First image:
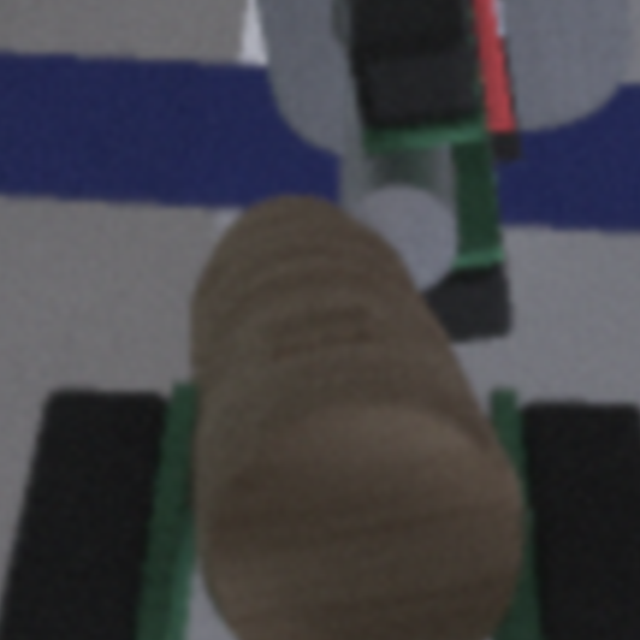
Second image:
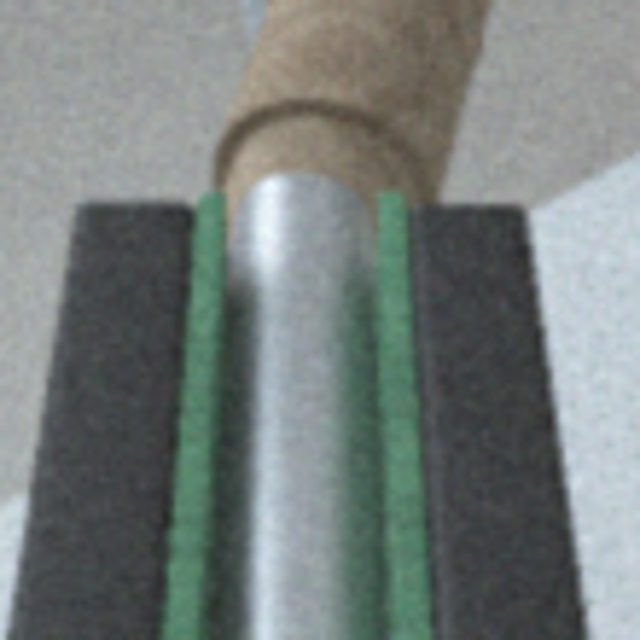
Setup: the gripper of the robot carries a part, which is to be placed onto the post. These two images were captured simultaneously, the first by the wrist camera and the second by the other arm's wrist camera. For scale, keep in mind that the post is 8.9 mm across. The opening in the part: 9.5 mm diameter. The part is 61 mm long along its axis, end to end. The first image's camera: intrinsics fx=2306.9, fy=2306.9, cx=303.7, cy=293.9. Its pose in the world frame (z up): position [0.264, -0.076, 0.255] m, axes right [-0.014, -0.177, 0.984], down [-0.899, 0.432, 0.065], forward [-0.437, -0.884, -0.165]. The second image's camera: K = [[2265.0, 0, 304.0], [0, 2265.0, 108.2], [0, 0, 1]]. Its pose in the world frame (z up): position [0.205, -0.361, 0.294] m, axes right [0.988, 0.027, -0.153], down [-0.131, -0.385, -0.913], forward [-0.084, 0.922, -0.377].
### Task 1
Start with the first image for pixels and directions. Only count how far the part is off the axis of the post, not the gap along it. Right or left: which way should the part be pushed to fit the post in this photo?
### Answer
It should be pushed to the right.
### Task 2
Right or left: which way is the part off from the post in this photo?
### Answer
It's off to the left.
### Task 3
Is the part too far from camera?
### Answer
Yes
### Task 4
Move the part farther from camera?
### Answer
No
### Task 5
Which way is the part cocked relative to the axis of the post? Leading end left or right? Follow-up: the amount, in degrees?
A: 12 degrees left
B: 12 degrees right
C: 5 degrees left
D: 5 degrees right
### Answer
C
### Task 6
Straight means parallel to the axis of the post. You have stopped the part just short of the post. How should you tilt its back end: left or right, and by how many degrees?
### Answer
Left, 5°
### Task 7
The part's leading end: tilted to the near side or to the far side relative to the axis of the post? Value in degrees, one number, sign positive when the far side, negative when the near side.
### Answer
13
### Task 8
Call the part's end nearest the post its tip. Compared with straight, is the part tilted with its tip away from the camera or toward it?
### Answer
It's tilted with its tip away from the camera.
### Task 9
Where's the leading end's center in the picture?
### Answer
x=294, y=279
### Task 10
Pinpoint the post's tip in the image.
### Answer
x=398, y=240
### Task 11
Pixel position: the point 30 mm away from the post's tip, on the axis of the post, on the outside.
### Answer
x=403, y=437
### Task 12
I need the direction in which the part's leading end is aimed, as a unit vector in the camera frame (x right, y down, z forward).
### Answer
[-0.06, -0.23, 0.97]
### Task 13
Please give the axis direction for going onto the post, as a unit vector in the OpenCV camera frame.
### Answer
[0.03, -0.44, 0.90]
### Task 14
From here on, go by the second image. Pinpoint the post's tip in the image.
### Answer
x=301, y=232
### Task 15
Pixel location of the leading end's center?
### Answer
x=283, y=321
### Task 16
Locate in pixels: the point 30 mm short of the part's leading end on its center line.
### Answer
x=366, y=50
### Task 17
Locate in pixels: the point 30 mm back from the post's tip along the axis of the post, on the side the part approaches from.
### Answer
x=303, y=4
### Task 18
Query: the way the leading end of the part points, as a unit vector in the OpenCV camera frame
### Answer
[-0.20, 0.61, -0.77]
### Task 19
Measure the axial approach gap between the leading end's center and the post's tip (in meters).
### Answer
0.002 m
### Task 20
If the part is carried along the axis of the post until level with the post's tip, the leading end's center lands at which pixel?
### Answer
x=283, y=336
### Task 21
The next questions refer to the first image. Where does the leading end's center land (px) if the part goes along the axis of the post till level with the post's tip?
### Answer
x=294, y=270
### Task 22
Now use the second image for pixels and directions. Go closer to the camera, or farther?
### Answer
Closer.
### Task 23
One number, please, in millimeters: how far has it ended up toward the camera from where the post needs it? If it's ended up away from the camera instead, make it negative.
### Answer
-8 mm
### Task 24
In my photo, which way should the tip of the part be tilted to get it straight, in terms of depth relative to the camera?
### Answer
Toward the camera
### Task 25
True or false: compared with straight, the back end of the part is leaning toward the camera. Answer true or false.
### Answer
true
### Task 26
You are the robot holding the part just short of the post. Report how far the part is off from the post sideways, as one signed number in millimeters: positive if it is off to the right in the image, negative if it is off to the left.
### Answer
-1 mm
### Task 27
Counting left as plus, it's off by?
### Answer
1 mm
